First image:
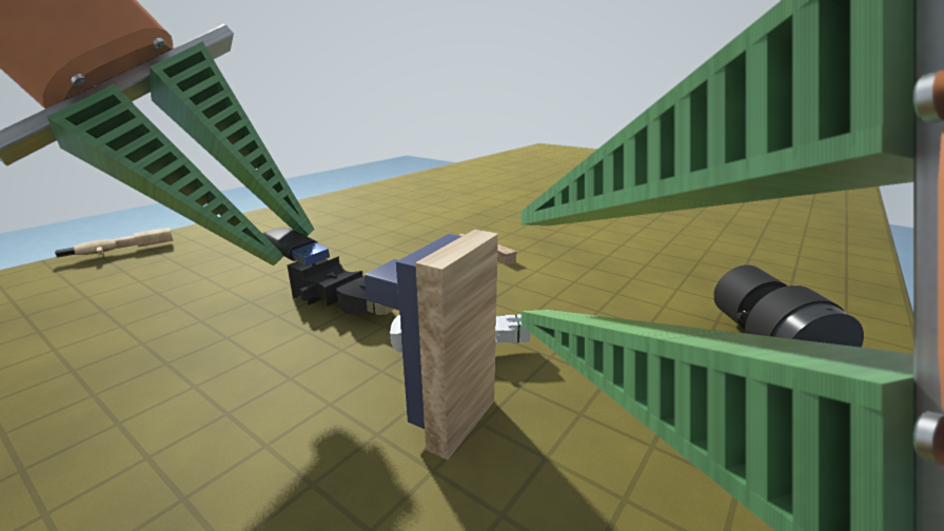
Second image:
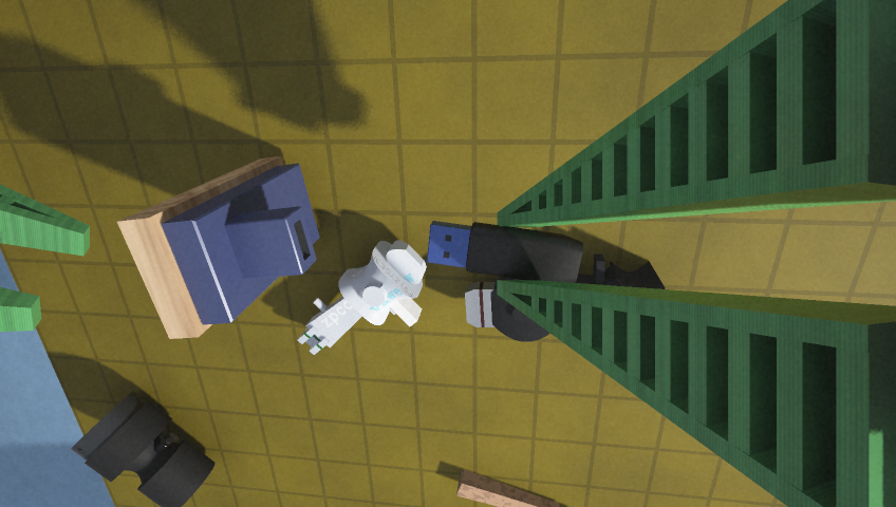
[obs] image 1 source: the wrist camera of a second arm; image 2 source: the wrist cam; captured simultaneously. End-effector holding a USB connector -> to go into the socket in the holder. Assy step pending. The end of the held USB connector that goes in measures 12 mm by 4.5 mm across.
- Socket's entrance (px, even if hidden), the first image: (380, 279)
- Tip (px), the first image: (317, 257)
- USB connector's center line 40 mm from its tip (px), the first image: (277, 236)
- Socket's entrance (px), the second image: (302, 240)
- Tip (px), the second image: (429, 241)
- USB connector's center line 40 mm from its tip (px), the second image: (564, 260)
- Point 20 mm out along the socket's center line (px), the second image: (363, 234)
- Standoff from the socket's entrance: 40.0 mm
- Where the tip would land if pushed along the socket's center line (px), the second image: (306, 252)
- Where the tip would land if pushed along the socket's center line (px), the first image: (388, 275)

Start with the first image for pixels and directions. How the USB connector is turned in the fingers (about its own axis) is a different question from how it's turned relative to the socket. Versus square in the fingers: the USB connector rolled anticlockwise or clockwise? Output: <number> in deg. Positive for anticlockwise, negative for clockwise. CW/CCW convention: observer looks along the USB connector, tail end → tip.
21

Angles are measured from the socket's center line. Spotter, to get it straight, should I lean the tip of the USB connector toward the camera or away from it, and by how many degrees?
Away from the camera, 12°

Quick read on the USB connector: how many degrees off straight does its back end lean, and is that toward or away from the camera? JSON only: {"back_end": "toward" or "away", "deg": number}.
{"back_end": "away", "deg": 12}

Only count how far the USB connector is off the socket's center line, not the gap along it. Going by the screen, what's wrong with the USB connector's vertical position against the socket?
It's high

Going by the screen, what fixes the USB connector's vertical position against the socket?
Bring it lower

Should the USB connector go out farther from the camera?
No

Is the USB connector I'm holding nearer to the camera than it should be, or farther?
It's farther than it should be.

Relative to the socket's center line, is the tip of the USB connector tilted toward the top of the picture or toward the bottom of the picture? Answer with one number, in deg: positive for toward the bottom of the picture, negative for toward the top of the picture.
7

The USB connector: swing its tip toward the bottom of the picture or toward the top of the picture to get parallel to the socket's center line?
Up
